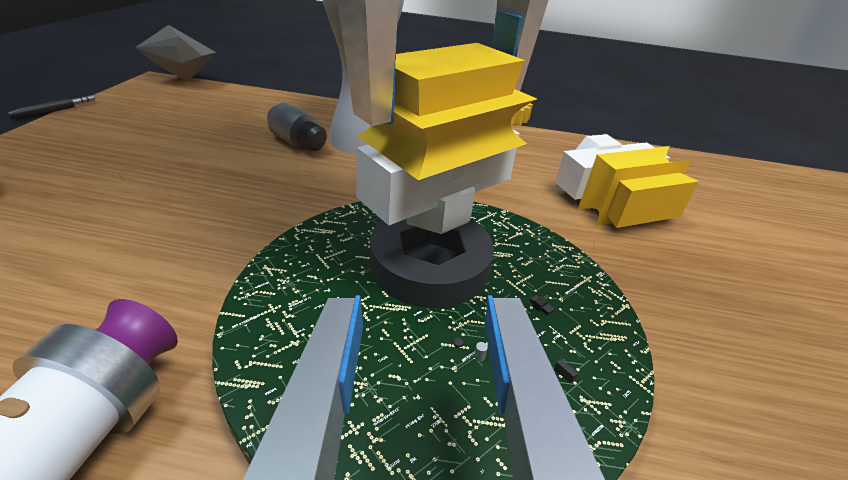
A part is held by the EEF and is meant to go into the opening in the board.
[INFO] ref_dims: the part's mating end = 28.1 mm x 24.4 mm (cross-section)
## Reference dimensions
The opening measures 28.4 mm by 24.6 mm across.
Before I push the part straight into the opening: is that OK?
Yes. It's lined up and straight, so push it straight in.
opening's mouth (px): (432, 241)
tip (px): (435, 213)
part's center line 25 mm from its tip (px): (441, 154)
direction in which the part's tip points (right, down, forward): [-0.07, 0.79, 0.61]
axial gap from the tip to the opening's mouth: 13.9 mm
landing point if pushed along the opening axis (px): (432, 241)
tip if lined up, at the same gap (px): (435, 213)
